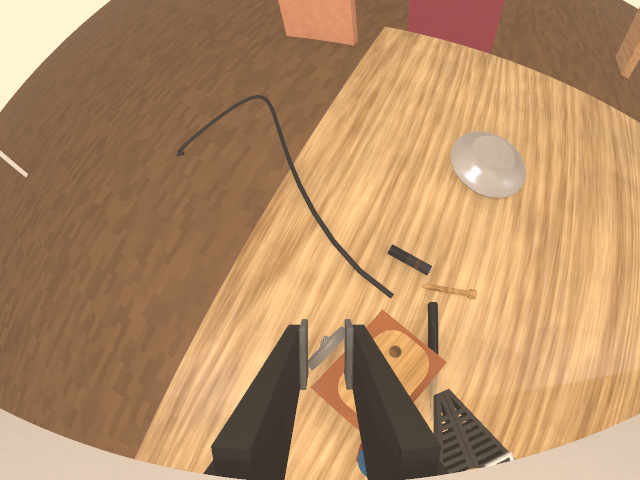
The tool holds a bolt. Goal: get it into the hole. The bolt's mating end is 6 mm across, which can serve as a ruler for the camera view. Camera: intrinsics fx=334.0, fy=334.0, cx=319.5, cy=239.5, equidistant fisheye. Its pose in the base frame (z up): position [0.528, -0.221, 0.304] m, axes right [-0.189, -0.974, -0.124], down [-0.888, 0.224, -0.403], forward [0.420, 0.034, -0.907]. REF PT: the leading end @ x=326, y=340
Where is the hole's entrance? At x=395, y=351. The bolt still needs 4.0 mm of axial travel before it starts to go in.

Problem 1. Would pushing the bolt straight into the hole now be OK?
No. Swing the bolt's back end 6° left and 11° up in the image, pivoting on its leading end. Shift the bolt 35.3 mm right and 6.6 mm down in the image. Then push it straight in.

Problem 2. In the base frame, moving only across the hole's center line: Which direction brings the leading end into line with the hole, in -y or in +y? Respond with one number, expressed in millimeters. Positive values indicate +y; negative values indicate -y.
-33.4

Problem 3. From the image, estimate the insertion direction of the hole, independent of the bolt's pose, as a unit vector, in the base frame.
[0.00, 0.00, -1.00]

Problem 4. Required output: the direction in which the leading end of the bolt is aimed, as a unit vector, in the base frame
[0.20, 0.07, -0.98]

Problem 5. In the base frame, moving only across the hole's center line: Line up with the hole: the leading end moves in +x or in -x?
-x

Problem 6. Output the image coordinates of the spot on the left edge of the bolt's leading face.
x=321, y=341

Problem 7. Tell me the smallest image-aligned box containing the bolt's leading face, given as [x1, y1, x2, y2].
[321, 335, 332, 346]

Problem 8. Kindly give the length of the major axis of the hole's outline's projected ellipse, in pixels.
12 px

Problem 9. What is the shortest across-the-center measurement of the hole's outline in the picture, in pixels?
12 px

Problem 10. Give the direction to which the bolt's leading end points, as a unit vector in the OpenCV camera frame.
[0.02, 0.23, 0.97]

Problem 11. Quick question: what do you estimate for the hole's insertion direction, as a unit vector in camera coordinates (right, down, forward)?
[0.12, 0.40, 0.91]

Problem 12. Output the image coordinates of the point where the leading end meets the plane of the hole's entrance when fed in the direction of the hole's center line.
x=327, y=341

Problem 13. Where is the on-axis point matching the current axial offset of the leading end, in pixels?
x=396, y=351

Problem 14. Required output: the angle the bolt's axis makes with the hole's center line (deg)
12°
